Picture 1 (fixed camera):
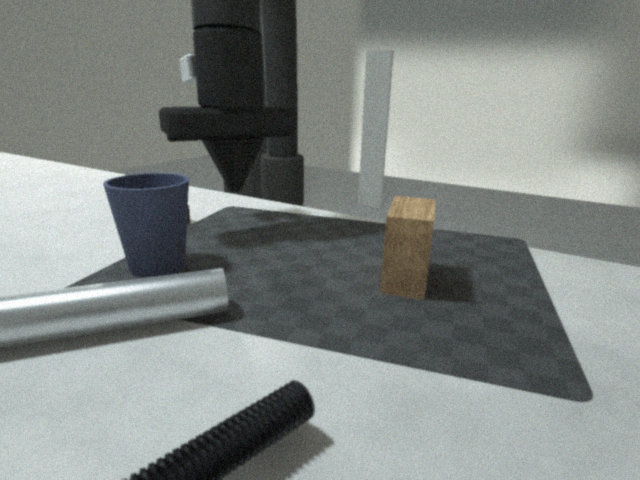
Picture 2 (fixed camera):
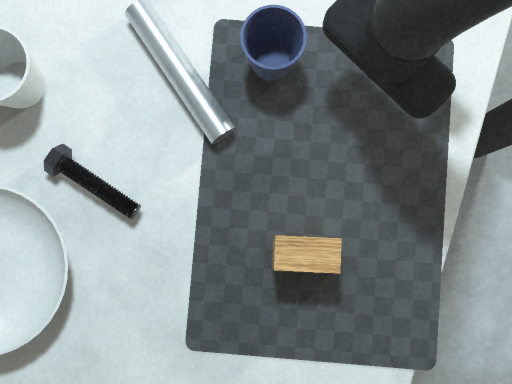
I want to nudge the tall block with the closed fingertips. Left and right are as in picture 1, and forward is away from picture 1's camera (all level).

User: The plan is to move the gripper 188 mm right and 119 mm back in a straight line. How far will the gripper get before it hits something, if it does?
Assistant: About 166 mm
